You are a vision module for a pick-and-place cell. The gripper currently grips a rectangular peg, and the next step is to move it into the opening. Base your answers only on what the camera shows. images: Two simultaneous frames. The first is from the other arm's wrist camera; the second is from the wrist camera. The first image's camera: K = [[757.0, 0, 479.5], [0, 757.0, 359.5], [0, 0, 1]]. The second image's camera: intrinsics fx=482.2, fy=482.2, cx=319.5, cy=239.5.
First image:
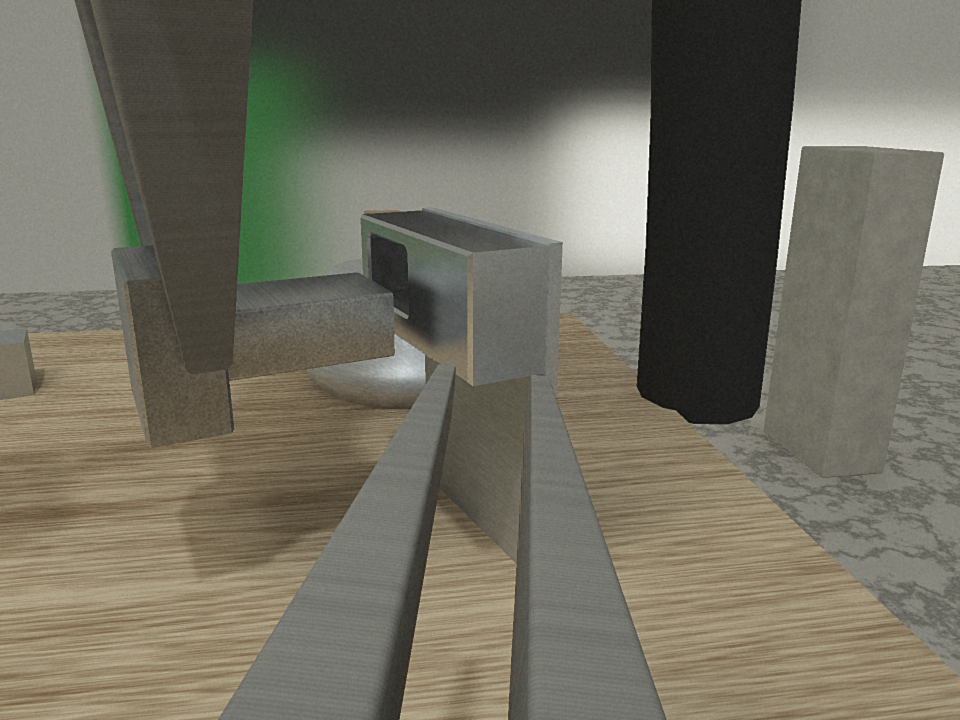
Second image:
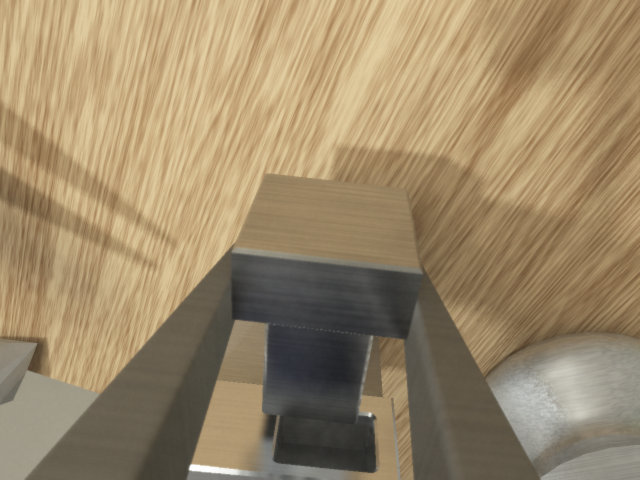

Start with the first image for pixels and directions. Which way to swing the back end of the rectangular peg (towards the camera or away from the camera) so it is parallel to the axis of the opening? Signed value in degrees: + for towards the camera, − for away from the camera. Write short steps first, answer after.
If it were straight, the rectangular peg would be seen about 70° from end-on
It's seen about 70° from end-on
Its back end leans 70 - 70 = 0°
=> 0
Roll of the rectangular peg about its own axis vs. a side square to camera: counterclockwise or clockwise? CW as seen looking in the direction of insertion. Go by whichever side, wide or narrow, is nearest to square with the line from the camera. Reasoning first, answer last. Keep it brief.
Across its tip, its midline runs from (374, 281) to (376, 342)
Square to the camera, that would run from (370, 281) to (379, 343)
So it's rolled about 17° clockwise
=> clockwise
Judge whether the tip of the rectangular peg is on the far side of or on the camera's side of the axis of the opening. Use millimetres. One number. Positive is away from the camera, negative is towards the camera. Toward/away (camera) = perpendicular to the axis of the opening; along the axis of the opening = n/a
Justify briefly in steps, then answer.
The first image: tip at (375, 312), opening at (386, 273)
The second image: tip at (311, 395), opening at (326, 436)
Let g be the gap along the axis, d the offset away from the first image's camera, and s the offset downward in the first image
s ≈ 13.2 mm
In the first image it looks 5.7 mm out along the axis: 0.94 g + 0.35 d - 0.01 s = 5.7
In the second image it looks -7.8 mm across the axis (right is positive): 0.95 d - 0.32 s = -7.8
Solving: g = 7.6 mm, d = -3.8 mm
=> -3.8
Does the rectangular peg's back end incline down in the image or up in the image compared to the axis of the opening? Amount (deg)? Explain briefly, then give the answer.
Tip at (375, 312)
50 mm back along its center line: (228, 330)
If it were straight, that would be at (228, 330)
The difference has a component of 0.0 px down in the image
At about 3.12 px/mm, that's 0.0 / 3.12 = 0.0 mm
Its back end leans asin(0.0 / 50) = 0° that way
=> 0°
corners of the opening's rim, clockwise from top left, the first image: (367, 233), (406, 248), (408, 317), (370, 294)
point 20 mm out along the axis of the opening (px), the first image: (332, 278)
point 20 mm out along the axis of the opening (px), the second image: (331, 400)
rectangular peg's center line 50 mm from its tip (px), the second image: (323, 292)
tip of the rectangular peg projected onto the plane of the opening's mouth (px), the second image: (310, 408)
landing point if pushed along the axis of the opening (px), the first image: (395, 310)
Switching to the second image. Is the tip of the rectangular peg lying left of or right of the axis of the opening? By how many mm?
left, 7.5 mm
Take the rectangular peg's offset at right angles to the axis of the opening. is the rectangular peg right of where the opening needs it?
no
